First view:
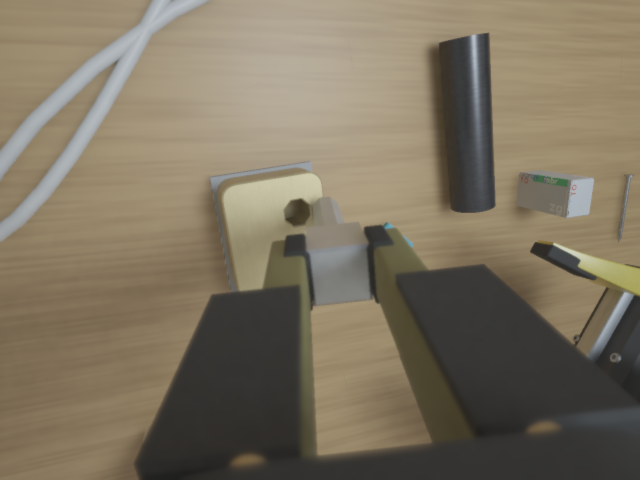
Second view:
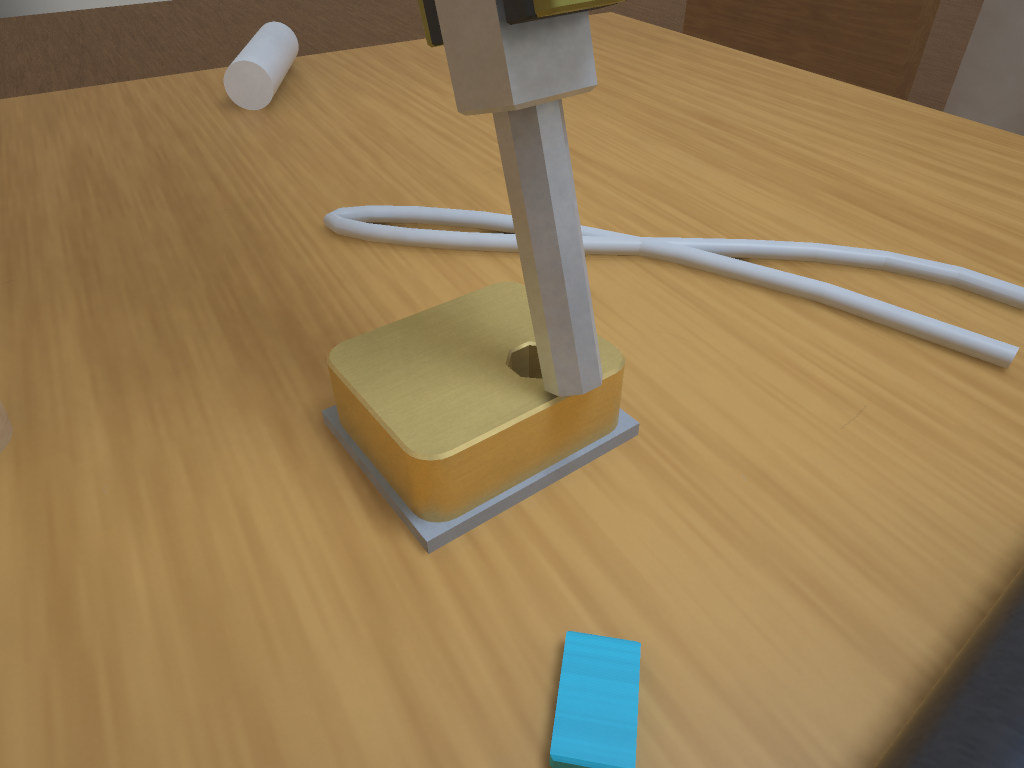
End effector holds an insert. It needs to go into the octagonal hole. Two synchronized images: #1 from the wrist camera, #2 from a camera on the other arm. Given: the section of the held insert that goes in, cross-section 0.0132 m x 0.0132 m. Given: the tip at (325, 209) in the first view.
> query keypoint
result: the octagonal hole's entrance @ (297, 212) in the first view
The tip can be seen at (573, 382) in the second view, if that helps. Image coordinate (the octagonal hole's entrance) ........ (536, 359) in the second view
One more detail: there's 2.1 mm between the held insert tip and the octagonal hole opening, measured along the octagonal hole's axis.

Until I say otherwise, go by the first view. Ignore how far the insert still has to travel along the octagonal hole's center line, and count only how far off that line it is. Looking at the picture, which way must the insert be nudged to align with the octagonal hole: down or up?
Down
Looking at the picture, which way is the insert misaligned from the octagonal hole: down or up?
Up
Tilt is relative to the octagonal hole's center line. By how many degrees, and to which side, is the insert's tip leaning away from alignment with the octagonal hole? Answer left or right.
17 degrees, right
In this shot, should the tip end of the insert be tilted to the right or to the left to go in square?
It should be tilted to the left.
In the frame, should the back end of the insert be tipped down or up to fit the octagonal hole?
up
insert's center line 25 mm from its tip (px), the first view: (328, 222)
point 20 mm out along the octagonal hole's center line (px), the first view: (310, 221)
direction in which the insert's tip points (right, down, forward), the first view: [-0.03, -0.30, 0.95]
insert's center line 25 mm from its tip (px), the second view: (556, 281)
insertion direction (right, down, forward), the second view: [0.01, 0.78, 0.63]
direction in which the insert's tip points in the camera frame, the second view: [0.19, 0.89, 0.41]
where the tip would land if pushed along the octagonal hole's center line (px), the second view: (573, 389)
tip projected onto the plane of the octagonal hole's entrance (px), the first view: (324, 208)
